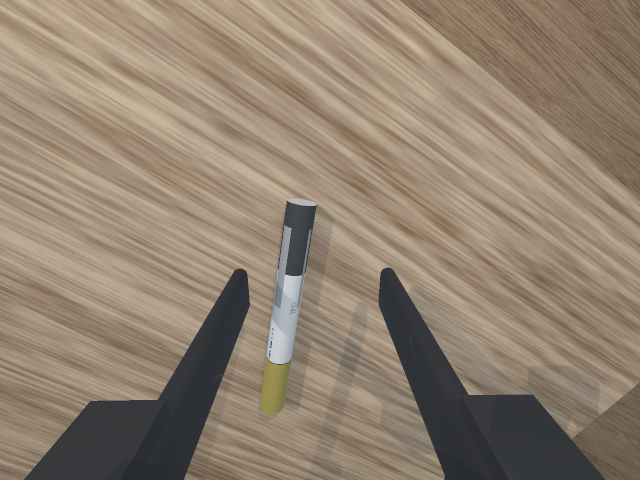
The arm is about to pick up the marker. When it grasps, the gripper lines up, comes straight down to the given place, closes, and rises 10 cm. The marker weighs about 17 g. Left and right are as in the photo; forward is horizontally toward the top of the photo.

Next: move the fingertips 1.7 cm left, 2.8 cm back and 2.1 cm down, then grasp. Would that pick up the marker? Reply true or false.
true
